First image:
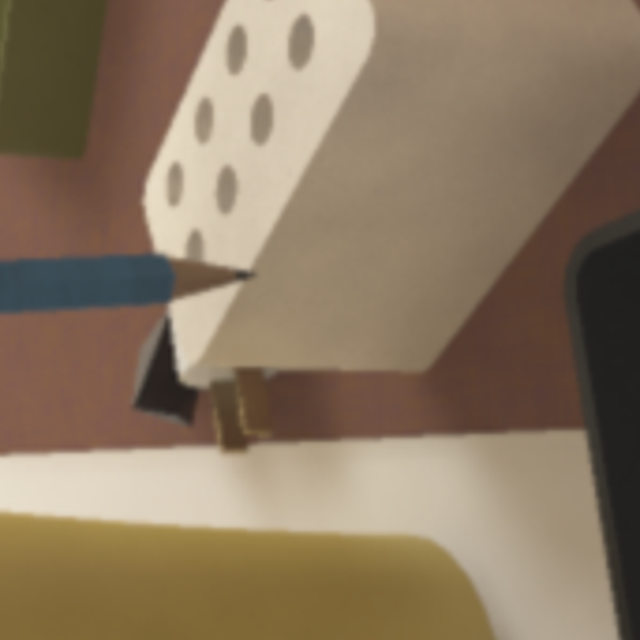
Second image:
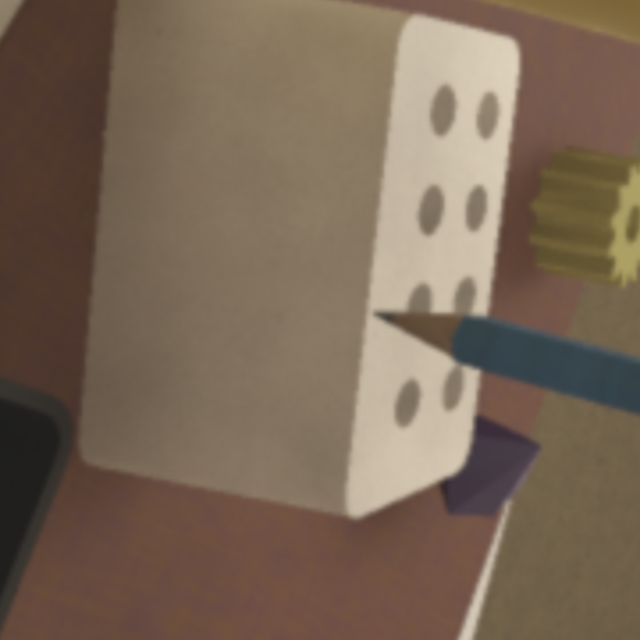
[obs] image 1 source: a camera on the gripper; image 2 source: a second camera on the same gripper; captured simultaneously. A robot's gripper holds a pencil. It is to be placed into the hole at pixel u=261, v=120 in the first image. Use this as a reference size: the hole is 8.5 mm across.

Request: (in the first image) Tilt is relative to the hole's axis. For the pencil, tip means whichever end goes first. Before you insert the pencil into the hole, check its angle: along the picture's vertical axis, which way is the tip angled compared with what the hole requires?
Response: Up

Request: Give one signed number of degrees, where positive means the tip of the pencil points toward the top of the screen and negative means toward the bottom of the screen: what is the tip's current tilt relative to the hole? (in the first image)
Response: 4.3

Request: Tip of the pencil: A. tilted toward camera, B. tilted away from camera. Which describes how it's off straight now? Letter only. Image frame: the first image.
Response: B

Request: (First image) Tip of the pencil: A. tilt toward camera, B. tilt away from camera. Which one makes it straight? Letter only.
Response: A

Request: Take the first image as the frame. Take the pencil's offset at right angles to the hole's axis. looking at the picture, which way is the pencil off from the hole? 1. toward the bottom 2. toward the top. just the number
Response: 1

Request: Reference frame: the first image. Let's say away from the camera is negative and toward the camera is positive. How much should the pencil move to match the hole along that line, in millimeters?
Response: -17.6 mm

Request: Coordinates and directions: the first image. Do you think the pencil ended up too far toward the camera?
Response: Yes

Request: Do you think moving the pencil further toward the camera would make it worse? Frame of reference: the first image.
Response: Yes
